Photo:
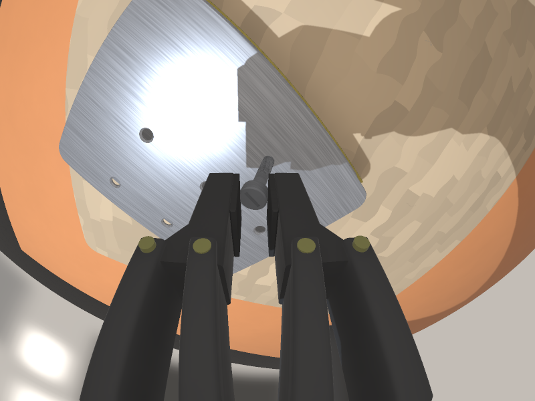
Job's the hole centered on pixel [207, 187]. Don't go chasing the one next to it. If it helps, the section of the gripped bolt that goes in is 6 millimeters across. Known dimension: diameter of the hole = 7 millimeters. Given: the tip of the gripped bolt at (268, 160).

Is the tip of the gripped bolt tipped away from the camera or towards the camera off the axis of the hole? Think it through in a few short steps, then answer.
If it were straight, the gripped bolt would be seen about 29° from end-on
It's seen about 31° from end-on
Its back end leans 31 - 29 = 2° away from the camera, so its tip points towards the camera
Final answer: Towards

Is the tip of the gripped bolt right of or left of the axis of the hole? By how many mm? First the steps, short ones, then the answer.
Tip at (268, 160), hole at (207, 187)
Gap along the axis ≈ 4.7 mm
Pushed straight in, it lands at (268, 156)
Its miss has a component of 53.2 px right
Scale that way ≈ 1.83 px/mm
Offset = 53.2 / 1.83 = 29.1 mm
Final answer: Right, 29.1 mm

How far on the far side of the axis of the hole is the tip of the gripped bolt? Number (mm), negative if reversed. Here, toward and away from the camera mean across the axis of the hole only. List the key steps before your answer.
Tip at (268, 160), hole at (207, 187)
Gap along the axis ≈ 4.7 mm
Pushed straight in, it lands at (268, 156)
Its miss has a component of 44.2 px towards the camera
Scale that way ≈ 1.54 px/mm
Offset = 44.2 / 1.54 = 28.7 mm
Final answer: -28.7

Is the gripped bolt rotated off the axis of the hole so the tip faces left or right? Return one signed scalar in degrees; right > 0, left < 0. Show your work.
Tip at (268, 160)
30 mm back along its center line: (253, 196)
If it were straight, that would be at (268, 197)
The difference has a component of 14.7 px left
At about 2.53 px/mm, that's 14.7 / 2.53 = 5.8 mm
Its back end leans asin(5.8 / 30) = 11° that way, so its tip points right
Final answer: 11

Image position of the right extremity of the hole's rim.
(213, 188)

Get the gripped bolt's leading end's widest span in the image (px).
12 px

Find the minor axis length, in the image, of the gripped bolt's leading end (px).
10 px

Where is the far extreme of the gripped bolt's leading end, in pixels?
(267, 165)

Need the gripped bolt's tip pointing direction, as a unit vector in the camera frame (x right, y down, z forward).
[0.23, -0.60, 0.77]
